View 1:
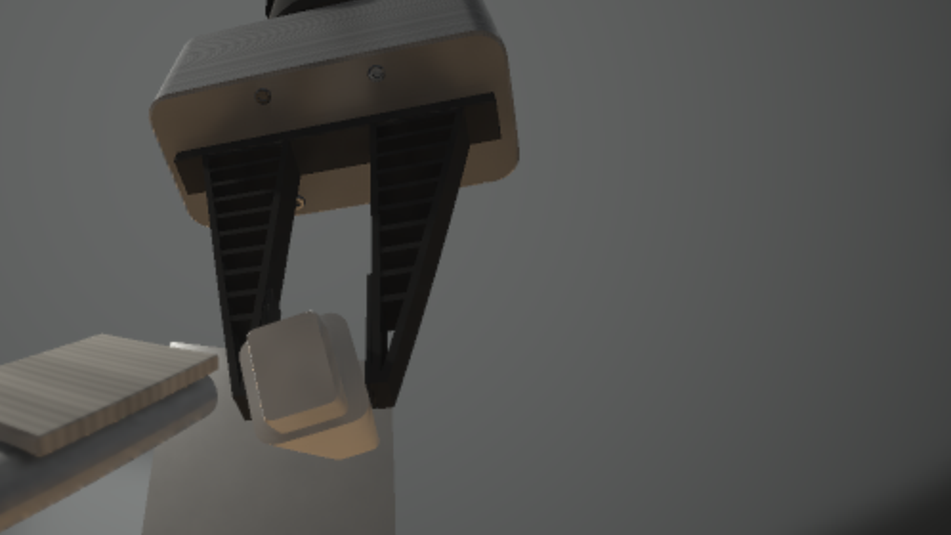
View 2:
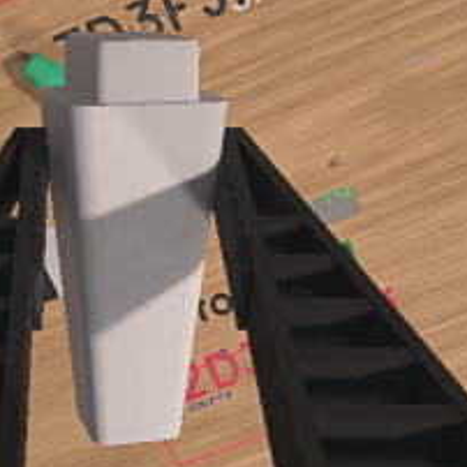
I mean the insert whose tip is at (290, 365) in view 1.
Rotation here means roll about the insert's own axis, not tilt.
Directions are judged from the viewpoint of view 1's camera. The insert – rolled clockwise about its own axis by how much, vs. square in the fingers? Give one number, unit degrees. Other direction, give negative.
-12
